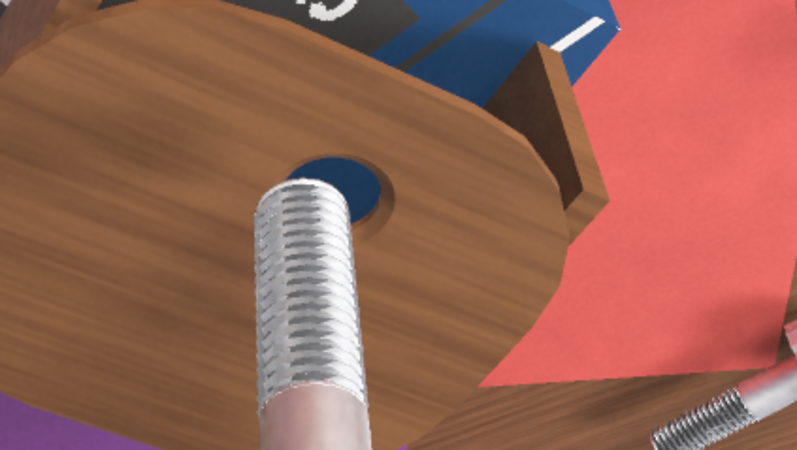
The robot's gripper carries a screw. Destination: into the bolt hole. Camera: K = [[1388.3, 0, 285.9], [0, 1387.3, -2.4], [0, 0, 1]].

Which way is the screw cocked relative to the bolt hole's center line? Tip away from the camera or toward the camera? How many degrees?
Toward, 1 degree
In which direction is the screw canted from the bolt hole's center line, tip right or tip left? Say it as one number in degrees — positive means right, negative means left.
0
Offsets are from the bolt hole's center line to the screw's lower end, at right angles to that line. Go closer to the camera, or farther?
Farther.
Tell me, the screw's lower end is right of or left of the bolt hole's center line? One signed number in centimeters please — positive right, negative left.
-0.3
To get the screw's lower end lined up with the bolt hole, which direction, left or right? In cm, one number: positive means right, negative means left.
+0.3
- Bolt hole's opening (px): [331, 202]
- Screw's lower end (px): [301, 210]
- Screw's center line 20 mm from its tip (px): [312, 406]
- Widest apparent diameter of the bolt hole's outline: 102 px
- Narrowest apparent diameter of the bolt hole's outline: 76 px
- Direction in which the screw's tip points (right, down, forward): [-0.03, -0.57, 0.82]
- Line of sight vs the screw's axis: 44 degrees
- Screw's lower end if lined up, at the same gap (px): [336, 253]
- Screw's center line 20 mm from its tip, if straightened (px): [313, 401]
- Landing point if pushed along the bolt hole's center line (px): [298, 160]
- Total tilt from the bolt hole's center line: 1 degree
